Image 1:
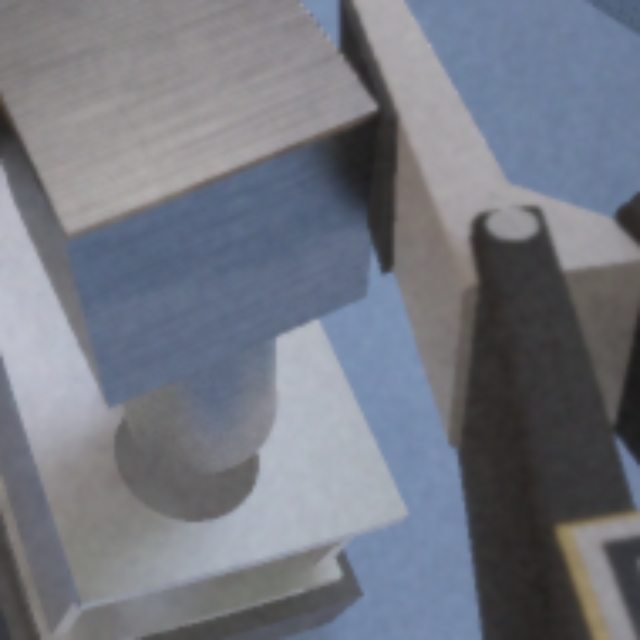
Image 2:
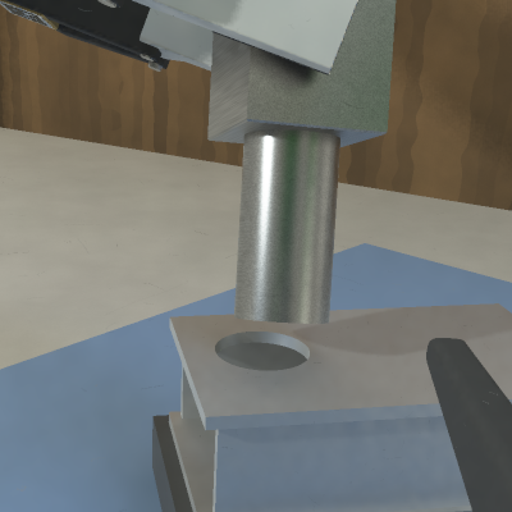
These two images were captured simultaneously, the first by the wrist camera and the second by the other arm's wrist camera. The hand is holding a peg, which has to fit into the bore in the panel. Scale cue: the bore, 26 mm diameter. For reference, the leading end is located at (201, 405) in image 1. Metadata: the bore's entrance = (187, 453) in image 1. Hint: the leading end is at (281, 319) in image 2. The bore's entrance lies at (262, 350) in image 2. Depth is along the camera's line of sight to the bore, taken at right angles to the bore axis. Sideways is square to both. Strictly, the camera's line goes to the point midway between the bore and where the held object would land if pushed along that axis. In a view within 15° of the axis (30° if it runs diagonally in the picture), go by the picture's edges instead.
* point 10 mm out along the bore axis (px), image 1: (203, 428)
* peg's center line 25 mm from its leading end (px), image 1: (192, 333)
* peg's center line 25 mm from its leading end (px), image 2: (286, 226)
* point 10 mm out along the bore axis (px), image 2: (264, 316)
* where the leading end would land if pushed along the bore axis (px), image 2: (279, 351)
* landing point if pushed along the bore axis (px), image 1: (186, 429)

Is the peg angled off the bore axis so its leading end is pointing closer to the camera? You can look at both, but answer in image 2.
yes

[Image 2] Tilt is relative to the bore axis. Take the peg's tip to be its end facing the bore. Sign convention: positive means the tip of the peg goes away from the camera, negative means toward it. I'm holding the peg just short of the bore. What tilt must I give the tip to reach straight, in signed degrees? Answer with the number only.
19

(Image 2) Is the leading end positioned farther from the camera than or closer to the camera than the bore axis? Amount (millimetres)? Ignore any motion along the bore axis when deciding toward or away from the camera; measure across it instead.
0.2 mm closer
